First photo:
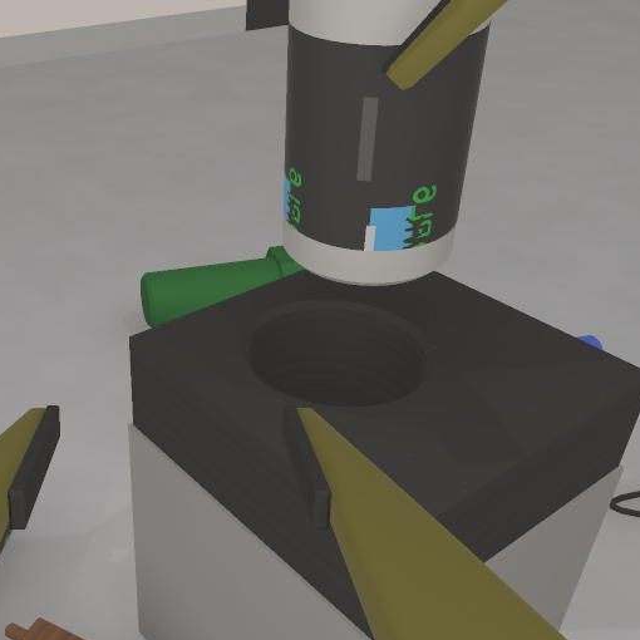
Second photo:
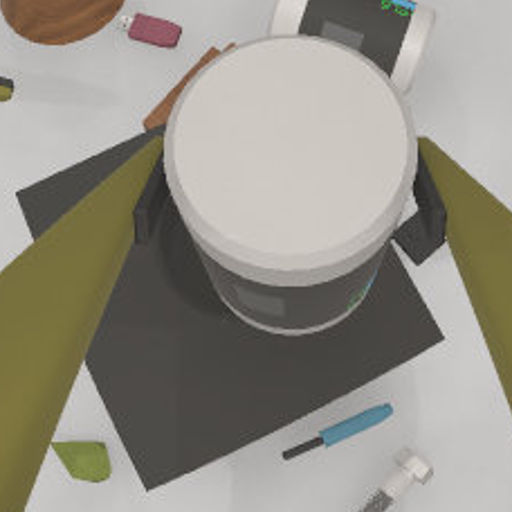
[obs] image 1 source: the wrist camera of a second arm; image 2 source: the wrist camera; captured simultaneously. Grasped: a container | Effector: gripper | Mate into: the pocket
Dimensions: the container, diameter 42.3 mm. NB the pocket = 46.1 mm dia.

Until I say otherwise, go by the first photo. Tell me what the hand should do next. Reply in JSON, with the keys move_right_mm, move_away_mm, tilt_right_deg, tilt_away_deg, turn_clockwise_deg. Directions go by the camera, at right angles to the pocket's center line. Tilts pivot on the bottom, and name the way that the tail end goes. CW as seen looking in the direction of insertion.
{"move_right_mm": -3.9, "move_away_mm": -16.8, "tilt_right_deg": 2, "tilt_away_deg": 3, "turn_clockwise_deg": 0}
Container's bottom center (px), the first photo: (365, 246)
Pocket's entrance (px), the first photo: (336, 348)
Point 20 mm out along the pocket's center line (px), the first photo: (345, 278)
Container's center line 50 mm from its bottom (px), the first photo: (384, 44)
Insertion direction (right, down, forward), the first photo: [0.01, 0.82, 0.58]
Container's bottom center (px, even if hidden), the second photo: (292, 252)
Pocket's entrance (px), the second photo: (239, 232)
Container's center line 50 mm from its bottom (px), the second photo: (291, 182)
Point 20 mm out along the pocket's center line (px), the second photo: (236, 214)
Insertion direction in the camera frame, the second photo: [-0.04, 0.39, 0.92]
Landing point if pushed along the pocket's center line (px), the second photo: (290, 267)
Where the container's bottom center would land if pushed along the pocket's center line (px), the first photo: (355, 316)
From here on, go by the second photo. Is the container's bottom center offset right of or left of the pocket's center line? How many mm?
Right, 14 mm
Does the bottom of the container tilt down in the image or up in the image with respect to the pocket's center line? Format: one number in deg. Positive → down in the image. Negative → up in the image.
3
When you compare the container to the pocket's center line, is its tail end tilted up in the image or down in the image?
Up
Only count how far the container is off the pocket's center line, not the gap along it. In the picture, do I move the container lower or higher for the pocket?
Move it higher in the picture.
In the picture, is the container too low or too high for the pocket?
It's too low in the picture.
